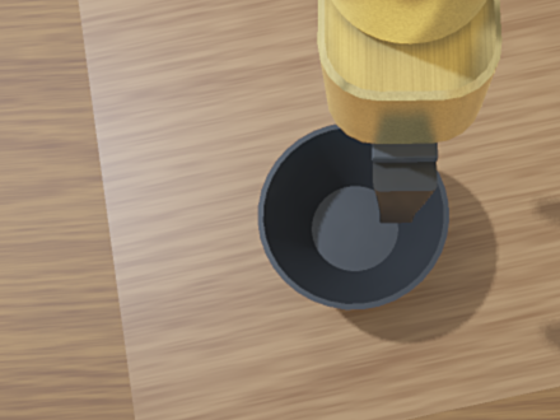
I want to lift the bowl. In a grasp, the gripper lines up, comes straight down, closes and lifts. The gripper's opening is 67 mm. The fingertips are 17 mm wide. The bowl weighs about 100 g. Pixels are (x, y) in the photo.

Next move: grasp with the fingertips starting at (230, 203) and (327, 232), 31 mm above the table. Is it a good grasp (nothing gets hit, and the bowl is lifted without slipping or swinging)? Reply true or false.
false
